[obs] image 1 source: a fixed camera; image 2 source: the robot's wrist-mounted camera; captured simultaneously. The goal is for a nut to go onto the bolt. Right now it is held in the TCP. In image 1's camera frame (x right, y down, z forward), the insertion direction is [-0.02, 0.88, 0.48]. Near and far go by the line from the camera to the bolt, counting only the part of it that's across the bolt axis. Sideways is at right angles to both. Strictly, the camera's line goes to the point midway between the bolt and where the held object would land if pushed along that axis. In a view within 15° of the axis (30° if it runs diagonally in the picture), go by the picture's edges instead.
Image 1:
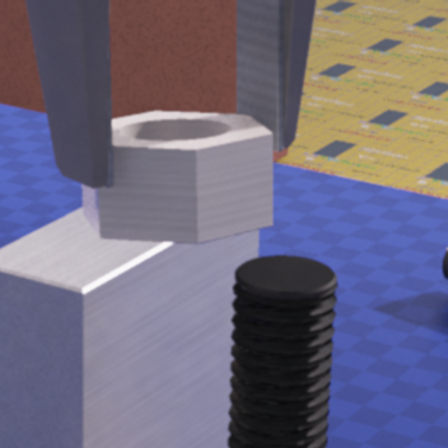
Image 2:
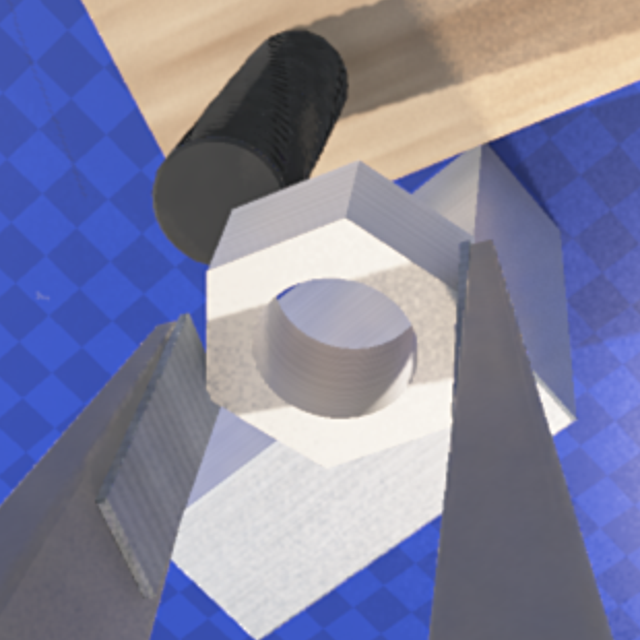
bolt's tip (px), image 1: (285, 272)
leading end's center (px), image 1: (176, 221)
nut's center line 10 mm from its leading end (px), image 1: (175, 167)
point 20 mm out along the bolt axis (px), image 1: (291, 170)
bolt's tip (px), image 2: (219, 204)
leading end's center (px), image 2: (349, 283)
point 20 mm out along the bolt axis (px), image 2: (187, 255)
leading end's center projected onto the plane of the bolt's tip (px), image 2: (357, 259)
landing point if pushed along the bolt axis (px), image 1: (175, 267)
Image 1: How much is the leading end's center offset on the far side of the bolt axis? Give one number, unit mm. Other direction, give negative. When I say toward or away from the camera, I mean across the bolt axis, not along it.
0.7
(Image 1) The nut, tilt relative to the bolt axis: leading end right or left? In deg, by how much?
right, 3 degrees
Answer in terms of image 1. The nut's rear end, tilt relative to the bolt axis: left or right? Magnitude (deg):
left, 3 degrees
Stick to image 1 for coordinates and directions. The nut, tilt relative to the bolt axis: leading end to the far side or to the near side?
near side
